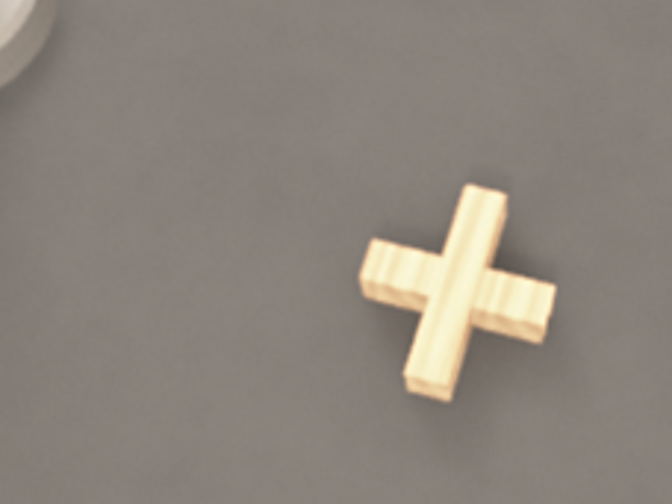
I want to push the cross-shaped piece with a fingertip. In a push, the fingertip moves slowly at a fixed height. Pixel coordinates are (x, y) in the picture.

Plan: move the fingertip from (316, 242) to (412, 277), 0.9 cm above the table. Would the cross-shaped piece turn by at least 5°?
No.
